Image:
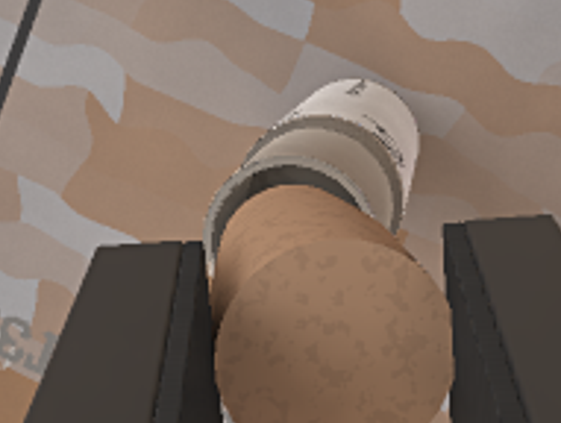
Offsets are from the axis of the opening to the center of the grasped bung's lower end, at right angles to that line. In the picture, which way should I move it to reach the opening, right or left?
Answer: left

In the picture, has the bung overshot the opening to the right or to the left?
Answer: It has overshot to the right.

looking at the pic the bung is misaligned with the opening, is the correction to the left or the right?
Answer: to the left

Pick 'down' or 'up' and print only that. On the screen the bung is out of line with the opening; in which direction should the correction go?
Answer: down

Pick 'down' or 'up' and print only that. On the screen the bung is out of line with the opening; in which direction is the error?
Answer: up

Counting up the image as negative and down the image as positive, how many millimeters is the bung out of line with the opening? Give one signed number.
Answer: -6 mm

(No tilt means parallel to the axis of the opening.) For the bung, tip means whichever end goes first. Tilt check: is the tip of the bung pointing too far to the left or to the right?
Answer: left

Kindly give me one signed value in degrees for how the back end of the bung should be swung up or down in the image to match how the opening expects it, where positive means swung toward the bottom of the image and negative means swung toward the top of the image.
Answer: -6°

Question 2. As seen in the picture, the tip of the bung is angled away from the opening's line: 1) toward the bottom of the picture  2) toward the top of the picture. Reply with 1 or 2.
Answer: 2

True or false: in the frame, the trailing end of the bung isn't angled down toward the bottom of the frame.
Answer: False
